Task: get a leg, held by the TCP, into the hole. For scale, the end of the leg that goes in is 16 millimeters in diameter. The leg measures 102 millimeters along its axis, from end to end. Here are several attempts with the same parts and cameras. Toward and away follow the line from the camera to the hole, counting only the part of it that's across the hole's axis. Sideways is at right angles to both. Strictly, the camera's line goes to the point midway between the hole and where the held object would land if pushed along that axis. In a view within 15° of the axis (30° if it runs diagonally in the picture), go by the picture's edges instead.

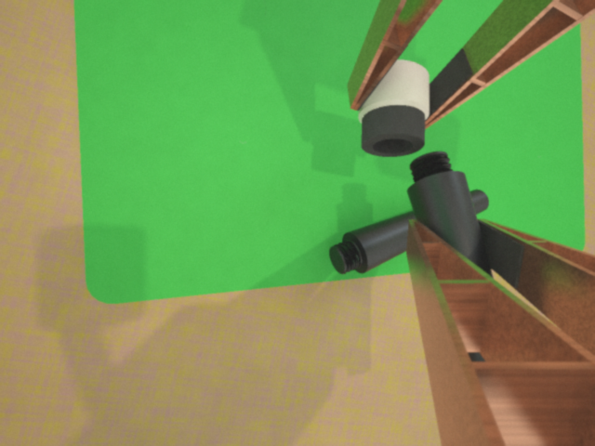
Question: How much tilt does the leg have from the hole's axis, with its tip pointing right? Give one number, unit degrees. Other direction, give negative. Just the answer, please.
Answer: -15
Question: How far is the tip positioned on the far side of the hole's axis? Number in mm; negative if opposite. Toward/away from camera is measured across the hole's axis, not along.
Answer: 4.9
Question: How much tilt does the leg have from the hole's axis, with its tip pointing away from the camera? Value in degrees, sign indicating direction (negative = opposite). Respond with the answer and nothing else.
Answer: 4
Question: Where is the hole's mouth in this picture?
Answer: (392, 146)
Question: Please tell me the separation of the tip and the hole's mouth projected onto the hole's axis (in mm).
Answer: 4.7

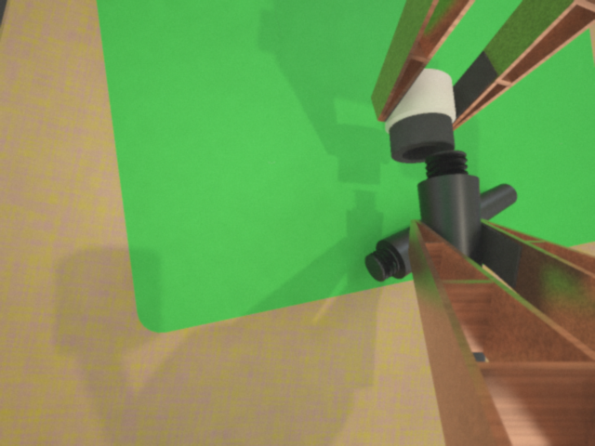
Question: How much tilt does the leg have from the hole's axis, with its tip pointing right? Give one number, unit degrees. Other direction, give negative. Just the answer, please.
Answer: 2
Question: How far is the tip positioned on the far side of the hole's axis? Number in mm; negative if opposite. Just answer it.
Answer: -3.6
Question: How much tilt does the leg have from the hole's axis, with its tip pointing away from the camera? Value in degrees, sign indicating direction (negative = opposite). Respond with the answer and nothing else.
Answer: 0
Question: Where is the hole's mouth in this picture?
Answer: (422, 153)
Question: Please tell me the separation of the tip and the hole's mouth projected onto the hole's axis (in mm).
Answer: 4.1

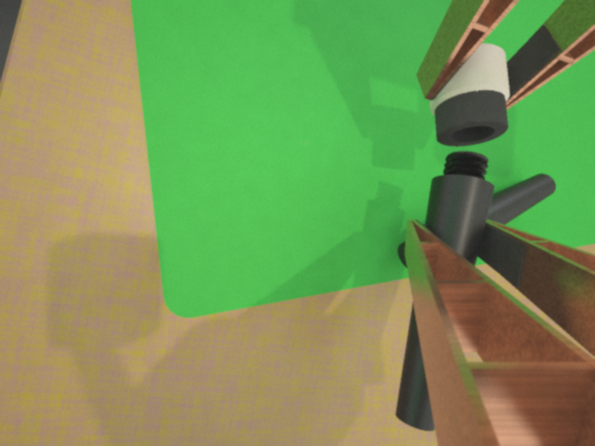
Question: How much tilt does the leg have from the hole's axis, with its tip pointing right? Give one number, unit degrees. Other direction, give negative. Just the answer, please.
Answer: 14
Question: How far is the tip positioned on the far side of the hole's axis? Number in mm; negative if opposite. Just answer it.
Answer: 0.7
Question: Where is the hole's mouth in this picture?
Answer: (471, 134)
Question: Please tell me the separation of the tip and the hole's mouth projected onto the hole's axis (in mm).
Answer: 9.0

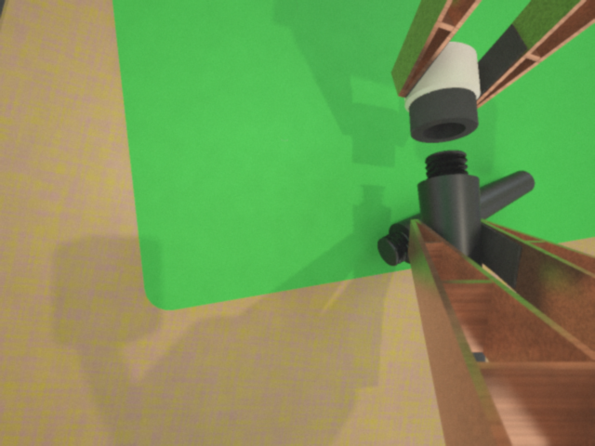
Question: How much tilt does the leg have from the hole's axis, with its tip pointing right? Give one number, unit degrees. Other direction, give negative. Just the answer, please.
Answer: 0
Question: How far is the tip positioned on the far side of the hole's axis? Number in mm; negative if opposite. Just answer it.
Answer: 0.0
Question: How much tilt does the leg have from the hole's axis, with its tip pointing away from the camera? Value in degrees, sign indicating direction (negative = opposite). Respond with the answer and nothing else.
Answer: 0
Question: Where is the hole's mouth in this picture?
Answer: (443, 131)
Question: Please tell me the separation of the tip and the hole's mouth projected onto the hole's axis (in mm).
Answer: 10.6

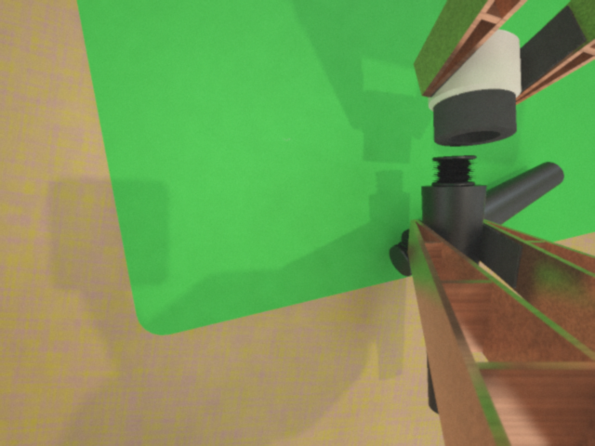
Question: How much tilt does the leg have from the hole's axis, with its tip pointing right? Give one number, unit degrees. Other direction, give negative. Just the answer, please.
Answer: 3
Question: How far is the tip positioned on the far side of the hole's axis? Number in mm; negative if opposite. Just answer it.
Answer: 8.4
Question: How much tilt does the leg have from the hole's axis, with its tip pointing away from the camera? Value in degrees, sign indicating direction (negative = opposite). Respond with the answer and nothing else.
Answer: -9
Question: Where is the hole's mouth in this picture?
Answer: (473, 137)
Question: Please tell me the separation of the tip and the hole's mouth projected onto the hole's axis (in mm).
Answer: 4.1

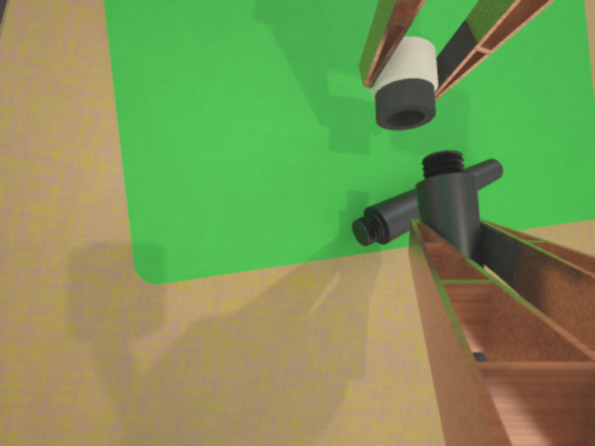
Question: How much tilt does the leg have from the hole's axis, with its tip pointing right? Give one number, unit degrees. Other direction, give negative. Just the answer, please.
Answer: -2
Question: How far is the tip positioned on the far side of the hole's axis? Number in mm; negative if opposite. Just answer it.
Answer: -5.9
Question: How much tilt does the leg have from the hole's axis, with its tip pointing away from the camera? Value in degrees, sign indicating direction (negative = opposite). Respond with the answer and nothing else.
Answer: 2
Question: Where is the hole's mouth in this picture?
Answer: (405, 119)
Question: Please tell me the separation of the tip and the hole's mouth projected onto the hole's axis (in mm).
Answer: 21.4
